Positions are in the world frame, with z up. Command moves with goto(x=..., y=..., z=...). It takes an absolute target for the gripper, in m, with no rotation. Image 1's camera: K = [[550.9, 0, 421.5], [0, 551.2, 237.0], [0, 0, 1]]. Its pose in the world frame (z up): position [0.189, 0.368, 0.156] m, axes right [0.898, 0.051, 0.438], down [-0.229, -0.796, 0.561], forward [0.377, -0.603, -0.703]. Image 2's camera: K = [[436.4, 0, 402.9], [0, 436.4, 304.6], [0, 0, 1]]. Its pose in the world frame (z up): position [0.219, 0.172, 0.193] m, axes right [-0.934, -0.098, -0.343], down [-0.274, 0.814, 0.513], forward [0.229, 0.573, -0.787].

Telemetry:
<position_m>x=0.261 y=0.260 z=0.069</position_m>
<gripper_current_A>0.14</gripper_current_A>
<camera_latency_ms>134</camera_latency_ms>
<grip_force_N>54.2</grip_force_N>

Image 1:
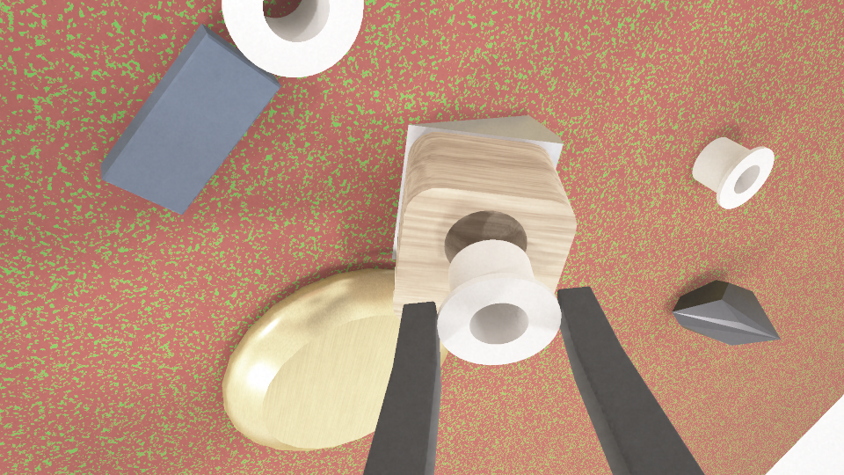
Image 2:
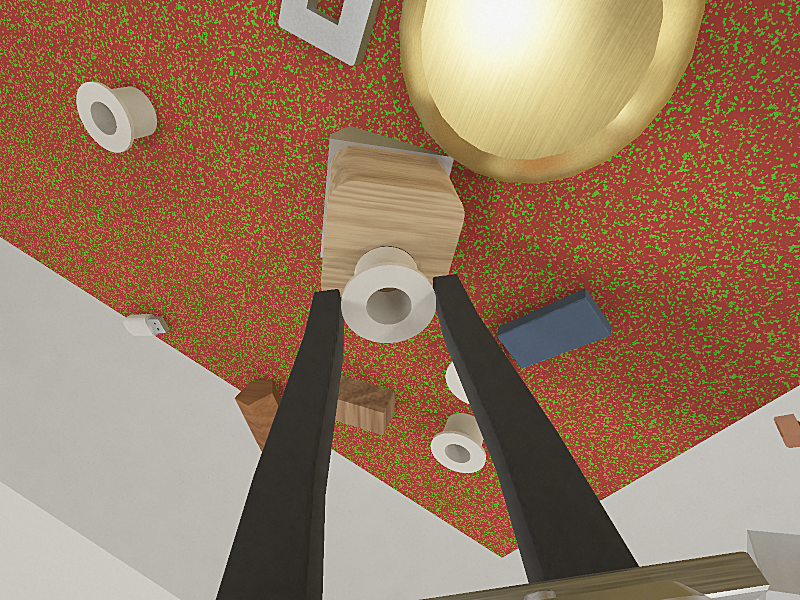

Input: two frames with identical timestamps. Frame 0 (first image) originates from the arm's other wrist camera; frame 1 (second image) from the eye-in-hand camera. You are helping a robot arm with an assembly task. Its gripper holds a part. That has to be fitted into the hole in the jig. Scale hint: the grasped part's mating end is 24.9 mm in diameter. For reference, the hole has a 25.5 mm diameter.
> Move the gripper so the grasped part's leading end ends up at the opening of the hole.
goto(x=0.264, y=0.264, z=0.061)
